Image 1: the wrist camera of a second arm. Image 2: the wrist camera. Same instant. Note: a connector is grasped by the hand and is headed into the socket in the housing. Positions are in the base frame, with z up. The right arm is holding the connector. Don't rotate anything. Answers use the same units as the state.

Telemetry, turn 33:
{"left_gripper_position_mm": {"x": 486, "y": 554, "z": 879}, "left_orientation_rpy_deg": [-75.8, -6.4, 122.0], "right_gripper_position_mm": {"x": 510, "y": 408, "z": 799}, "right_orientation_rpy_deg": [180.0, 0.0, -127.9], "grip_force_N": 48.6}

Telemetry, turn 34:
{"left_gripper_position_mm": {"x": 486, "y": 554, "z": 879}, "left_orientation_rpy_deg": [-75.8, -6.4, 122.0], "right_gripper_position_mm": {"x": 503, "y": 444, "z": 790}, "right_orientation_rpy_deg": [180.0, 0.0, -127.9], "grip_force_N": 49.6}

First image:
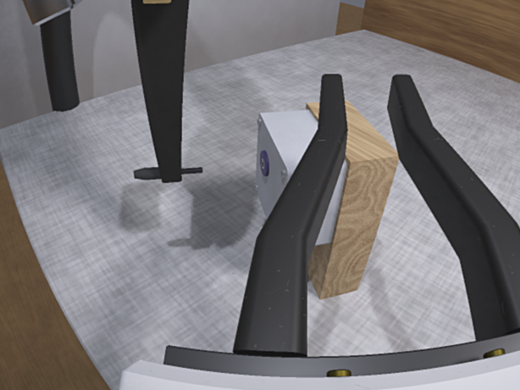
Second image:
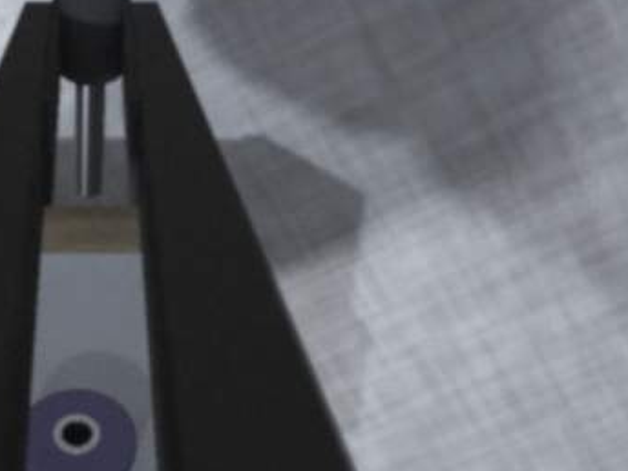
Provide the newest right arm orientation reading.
[180.0, 0.0, -127.9]

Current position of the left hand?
{"x": 486, "y": 554, "z": 879}
